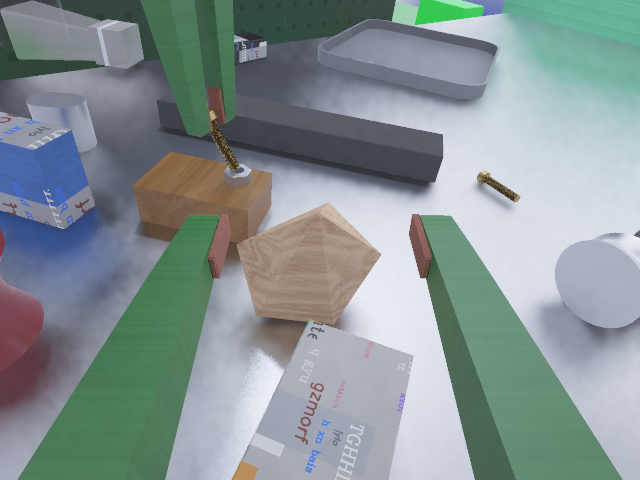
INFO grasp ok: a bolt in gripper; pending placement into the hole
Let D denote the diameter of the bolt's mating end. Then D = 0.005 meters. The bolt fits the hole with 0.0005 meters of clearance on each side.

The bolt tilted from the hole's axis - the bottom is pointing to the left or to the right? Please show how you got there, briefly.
Bottom at (235, 168)
20 mm back along its center line: (214, 129)
If it were straight, that would be at (233, 128)
The difference has a component of 20.0 px to the left
At about 2.35 px/mm, that's 20.0 / 2.35 = 8.5 mm
Its back end leans asin(8.5 / 20) = 25° that way, so its bottom points to the right
So: Right
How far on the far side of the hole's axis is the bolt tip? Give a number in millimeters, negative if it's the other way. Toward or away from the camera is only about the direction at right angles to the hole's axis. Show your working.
Bottom at (235, 168), hole at (237, 169)
Gap along the axis ≈ 1.2 mm
Pushed straight in, it lands at (235, 170)
Its miss has a component of 0.9 px nearer to the camera
Scale that way ≈ 1.11 px/mm
Offset = 0.9 / 1.11 = 0.8 mm
So: -0.8
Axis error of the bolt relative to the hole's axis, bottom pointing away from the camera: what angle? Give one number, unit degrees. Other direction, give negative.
-9
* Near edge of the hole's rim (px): (237, 173)
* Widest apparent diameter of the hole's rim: 13 px
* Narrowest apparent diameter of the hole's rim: 7 px
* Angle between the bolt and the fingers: 20°
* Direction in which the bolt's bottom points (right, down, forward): [0.35, 0.75, 0.56]
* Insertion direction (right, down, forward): [-0.10, 0.76, 0.64]
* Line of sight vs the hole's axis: 59°
